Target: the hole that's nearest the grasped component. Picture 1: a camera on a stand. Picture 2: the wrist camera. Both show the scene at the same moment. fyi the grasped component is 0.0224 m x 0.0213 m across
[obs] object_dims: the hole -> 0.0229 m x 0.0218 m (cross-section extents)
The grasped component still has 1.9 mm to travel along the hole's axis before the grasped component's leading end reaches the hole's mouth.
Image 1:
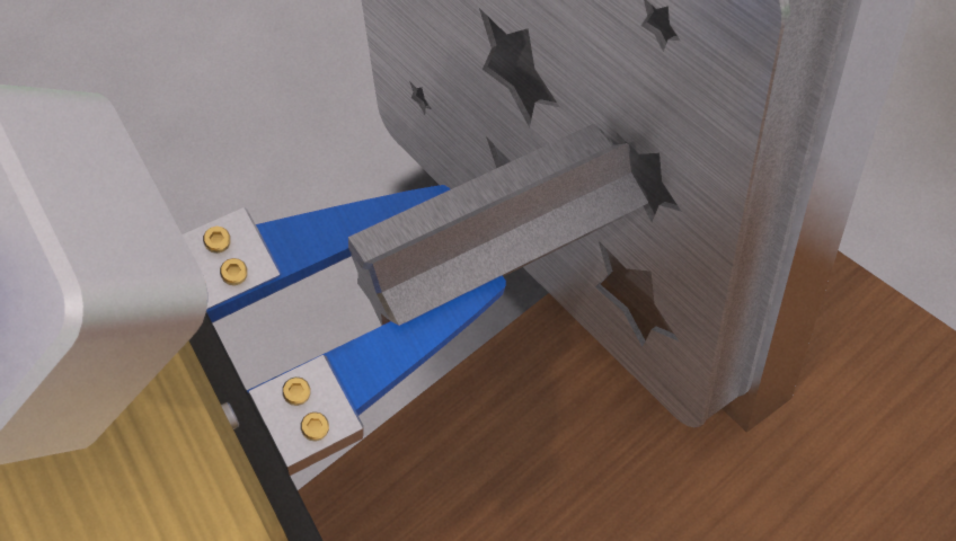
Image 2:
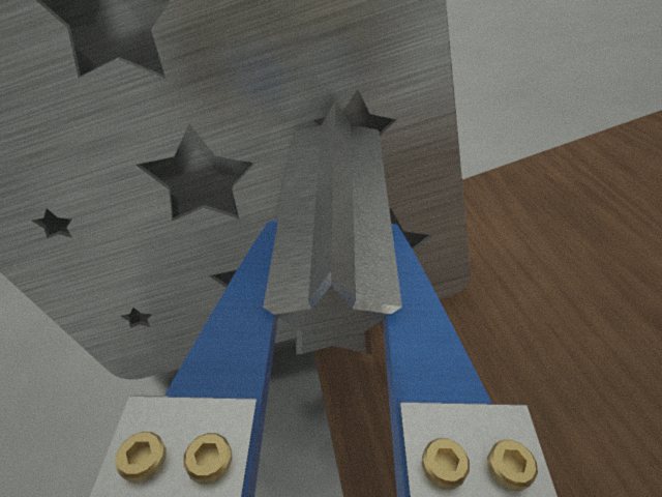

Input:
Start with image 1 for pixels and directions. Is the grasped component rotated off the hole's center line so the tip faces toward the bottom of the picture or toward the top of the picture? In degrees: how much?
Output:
Down, 6 degrees
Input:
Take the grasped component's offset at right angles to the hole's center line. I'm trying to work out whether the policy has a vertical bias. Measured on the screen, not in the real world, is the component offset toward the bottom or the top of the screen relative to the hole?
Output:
Top
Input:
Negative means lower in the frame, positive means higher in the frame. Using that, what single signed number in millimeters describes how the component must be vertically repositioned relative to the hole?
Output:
-4.5 mm
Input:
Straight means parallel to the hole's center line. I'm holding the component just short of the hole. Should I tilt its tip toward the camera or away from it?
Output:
Away from the camera.
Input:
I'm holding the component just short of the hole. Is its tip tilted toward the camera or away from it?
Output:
Toward the camera.
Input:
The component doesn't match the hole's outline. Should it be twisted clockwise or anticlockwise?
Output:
clockwise
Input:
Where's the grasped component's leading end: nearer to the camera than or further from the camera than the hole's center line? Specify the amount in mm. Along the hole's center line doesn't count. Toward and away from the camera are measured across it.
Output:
Further, 2.8 mm
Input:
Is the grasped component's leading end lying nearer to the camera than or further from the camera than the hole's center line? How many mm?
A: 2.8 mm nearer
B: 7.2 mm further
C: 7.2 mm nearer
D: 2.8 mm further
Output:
D
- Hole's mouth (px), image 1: (643, 179)
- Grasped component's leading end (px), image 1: (621, 169)
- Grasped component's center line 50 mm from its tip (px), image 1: (421, 264)
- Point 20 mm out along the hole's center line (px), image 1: (573, 223)
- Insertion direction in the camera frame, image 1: [0.80, -0.50, 0.34]
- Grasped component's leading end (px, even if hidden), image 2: (336, 141)
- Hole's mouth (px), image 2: (354, 132)
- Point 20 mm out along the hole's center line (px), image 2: (366, 169)
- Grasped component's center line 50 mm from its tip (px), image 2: (333, 273)
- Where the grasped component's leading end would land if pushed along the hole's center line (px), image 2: (335, 138)
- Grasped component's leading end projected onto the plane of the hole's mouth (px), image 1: (627, 165)
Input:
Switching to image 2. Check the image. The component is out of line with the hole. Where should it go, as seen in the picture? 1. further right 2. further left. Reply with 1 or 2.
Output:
1
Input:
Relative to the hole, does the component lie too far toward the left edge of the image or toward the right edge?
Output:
It lies too far toward the left edge.
